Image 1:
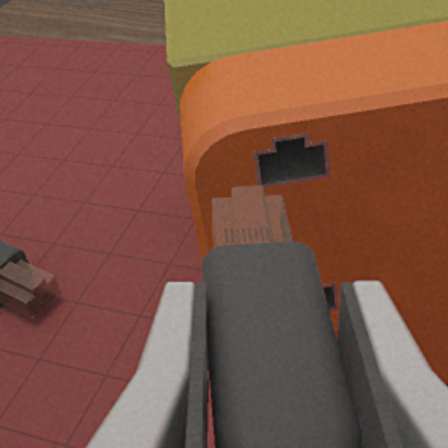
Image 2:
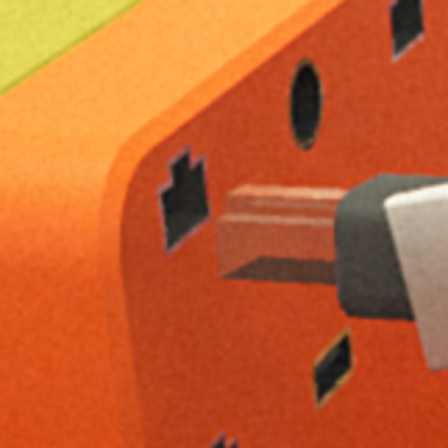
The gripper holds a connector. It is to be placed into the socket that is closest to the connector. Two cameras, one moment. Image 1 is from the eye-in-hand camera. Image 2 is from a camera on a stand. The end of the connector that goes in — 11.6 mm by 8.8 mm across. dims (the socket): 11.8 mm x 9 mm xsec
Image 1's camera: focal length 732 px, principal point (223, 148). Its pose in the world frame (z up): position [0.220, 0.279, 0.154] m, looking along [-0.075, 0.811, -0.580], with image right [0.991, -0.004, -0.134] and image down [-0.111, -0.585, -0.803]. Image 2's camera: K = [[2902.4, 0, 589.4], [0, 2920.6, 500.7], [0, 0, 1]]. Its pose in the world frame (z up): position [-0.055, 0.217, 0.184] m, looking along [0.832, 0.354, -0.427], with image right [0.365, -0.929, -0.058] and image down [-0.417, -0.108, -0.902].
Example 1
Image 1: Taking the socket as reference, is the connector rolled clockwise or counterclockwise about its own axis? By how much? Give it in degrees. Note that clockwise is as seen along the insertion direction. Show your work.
Across its tip, its midline runs from (211, 212) to (280, 209)
Matched to the socket, that would run from (211, 216) to (280, 205)
So it's rolled about 8° clockwise
Answer: Clockwise, 8°
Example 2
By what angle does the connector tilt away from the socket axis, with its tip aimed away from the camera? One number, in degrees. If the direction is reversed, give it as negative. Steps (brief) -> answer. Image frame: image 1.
Tip at (246, 211)
30 mm back along its center line: (270, 355)
If it were straight, that would be at (270, 355)
The difference has a component of 0.0 px toward the camera
At about 4.84 px/mm, that's 0.0 / 4.84 = 0.0 mm
Its tail end leans asin(0.0 / 30) = 0° that way
Answer: 0
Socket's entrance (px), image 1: (292, 164)
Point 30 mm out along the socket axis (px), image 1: (325, 286)
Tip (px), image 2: (236, 238)
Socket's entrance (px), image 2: (185, 204)
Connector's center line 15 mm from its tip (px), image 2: (361, 244)
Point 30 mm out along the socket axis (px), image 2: (428, 216)
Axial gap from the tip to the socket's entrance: 10.5 mm
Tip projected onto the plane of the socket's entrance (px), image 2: (150, 233)
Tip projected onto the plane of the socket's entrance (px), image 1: (239, 173)
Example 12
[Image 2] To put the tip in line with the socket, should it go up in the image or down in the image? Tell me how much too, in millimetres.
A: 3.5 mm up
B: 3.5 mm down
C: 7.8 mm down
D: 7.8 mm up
A
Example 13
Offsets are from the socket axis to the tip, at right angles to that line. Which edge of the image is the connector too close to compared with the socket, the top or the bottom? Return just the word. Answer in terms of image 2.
bottom
